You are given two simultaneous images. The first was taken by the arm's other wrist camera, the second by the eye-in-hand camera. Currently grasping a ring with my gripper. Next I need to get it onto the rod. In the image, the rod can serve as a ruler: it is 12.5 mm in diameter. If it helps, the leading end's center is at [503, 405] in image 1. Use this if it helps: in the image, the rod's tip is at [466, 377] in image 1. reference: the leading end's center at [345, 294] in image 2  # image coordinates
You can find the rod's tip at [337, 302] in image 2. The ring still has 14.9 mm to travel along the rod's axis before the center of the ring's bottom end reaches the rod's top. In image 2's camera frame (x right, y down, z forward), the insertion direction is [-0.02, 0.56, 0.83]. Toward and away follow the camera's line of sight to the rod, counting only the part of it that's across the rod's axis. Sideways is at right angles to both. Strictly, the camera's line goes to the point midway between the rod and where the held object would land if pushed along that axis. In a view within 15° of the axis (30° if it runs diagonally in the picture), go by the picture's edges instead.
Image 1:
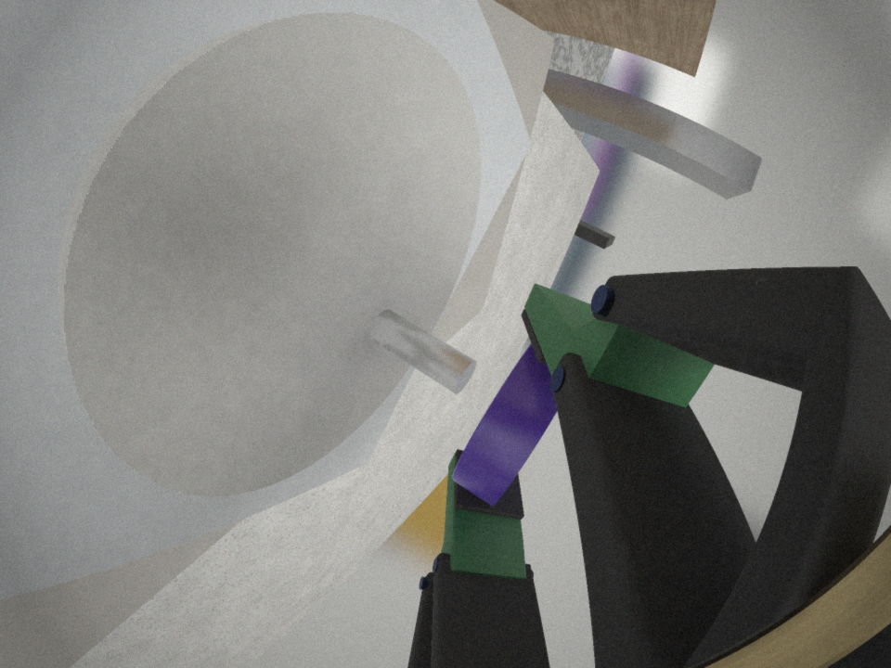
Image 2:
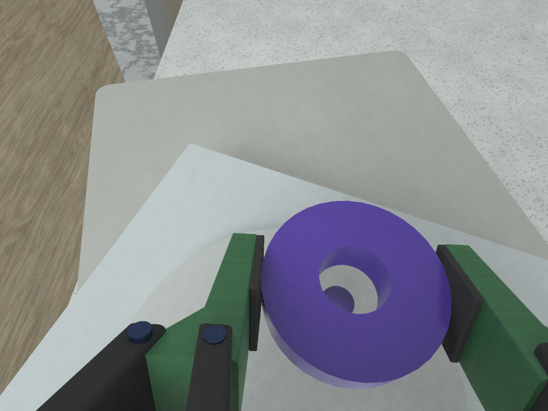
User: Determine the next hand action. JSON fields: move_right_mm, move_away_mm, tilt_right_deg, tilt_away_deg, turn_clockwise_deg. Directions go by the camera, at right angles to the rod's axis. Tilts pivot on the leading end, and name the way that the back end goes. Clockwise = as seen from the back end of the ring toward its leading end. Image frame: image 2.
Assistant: {"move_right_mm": -1.1, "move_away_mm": 2.0, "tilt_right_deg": 0, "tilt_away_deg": 0, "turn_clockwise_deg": 0}
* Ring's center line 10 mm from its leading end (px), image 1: [531, 422]
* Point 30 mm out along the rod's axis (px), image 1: [547, 426]
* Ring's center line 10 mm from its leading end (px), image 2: [351, 283]
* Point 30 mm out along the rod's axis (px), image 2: [354, 269]
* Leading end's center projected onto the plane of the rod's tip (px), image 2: [337, 308]
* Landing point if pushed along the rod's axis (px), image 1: [462, 380]
